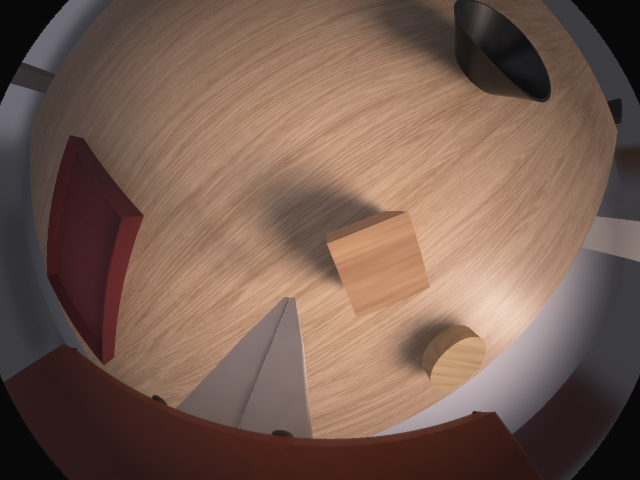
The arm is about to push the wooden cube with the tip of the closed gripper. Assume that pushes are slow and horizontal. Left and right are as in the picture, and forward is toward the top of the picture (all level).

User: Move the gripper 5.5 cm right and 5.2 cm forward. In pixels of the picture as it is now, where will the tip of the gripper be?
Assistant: (366, 231)

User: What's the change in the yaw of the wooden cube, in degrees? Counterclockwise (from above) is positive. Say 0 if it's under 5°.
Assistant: -41
